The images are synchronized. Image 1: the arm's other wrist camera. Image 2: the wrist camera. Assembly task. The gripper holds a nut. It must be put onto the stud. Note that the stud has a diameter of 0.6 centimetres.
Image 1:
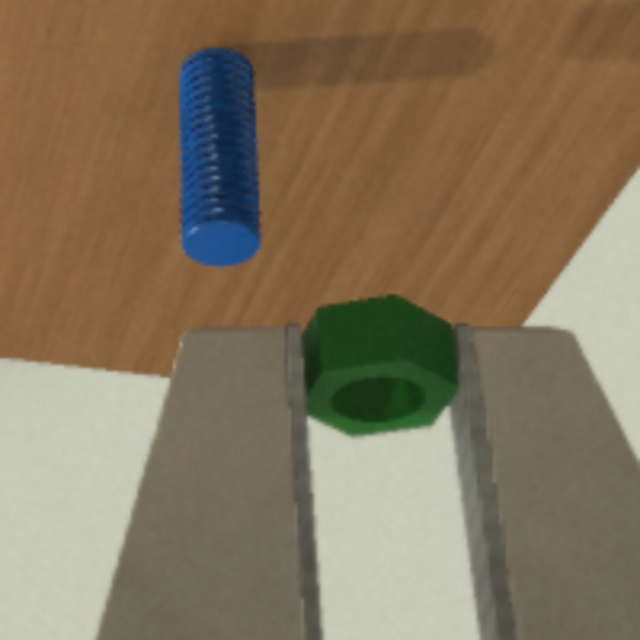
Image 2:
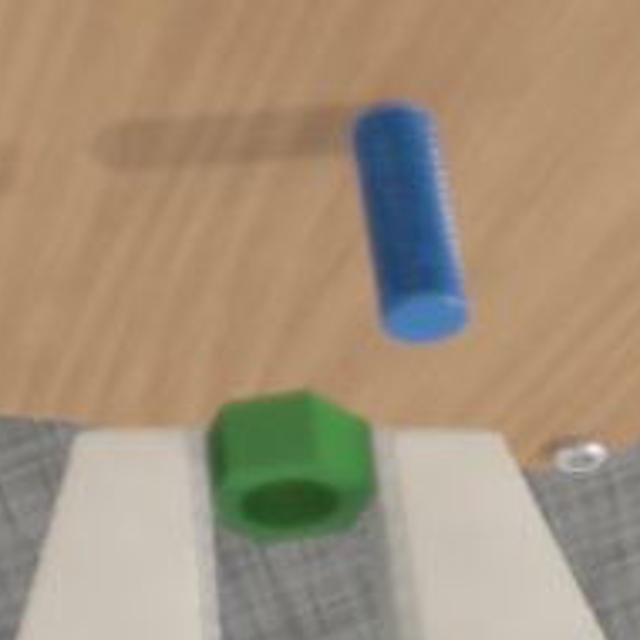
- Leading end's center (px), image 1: (371,332)
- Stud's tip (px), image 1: (221,245)
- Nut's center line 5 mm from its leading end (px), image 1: (378,398)
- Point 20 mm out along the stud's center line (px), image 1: (229,506)
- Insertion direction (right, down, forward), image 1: [0.01, -0.74, 0.67]
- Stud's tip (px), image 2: (425,322)
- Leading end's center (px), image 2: (281,431)
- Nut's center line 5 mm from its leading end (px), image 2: (289,502)
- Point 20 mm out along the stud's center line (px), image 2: (476,611)
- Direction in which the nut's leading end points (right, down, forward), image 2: [0.00, -0.75, 0.66]
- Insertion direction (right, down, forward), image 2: [-0.01, -0.76, 0.66]
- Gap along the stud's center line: 7.6 mm
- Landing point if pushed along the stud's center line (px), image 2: (270,329)
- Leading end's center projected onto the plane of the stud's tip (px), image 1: (362,240)
